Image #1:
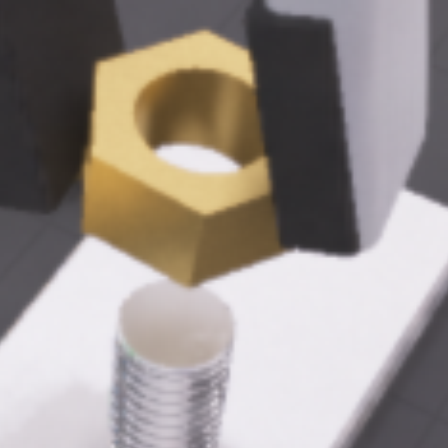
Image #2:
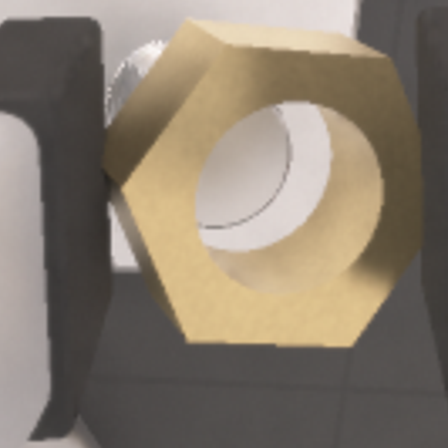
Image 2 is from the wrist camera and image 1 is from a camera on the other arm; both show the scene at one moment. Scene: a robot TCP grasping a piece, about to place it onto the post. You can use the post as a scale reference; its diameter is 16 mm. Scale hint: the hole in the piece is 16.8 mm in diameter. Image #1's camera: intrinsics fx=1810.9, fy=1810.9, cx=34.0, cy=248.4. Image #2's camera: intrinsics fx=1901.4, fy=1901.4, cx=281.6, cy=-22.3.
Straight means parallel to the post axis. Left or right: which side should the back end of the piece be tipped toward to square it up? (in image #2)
Left
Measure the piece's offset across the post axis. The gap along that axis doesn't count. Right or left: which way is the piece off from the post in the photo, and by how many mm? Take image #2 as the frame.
Left, 1.7 mm
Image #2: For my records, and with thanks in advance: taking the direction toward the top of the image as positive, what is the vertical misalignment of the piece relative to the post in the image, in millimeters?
+4.4 mm
